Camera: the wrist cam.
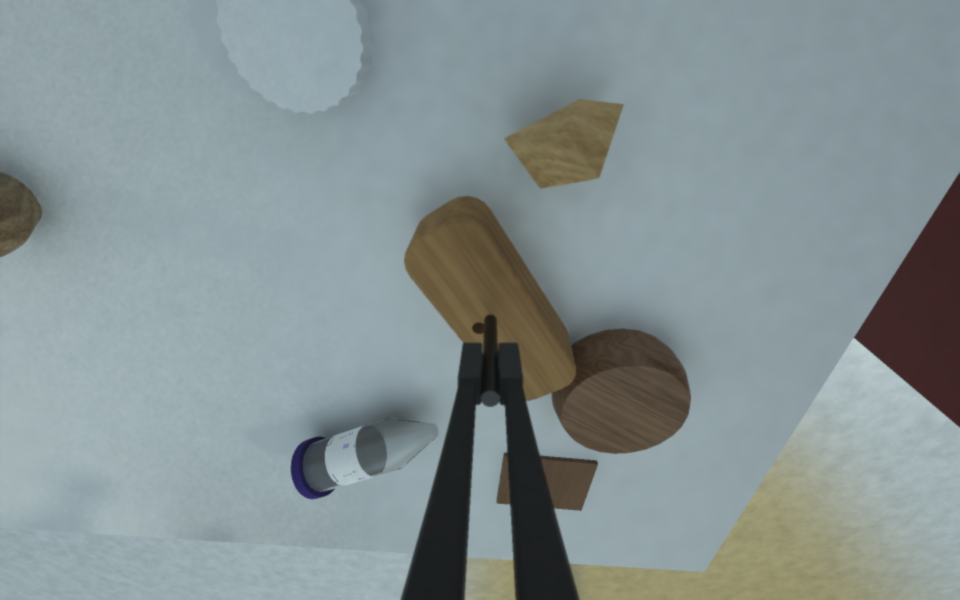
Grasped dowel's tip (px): x=490, y=320
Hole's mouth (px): x=479, y=328
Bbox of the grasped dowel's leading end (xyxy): [484, 314, 496, 326]
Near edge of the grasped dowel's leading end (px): x=490, y=314
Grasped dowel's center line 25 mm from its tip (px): x=490, y=349
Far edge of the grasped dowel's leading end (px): x=490, y=326
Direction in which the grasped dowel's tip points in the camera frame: [0.02, -0.33, 0.94]
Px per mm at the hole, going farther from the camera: 2.0
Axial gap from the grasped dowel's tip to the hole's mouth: 4.3 mm
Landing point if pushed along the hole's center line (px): x=490, y=313
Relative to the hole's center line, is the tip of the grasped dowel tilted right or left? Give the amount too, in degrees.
1 degree left
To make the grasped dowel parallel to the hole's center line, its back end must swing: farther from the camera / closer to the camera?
Farther
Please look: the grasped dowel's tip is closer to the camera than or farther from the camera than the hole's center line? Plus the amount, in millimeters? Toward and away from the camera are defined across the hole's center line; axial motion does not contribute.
7.2 mm closer
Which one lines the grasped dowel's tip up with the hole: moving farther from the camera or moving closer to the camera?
Farther
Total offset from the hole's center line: 8.3 mm
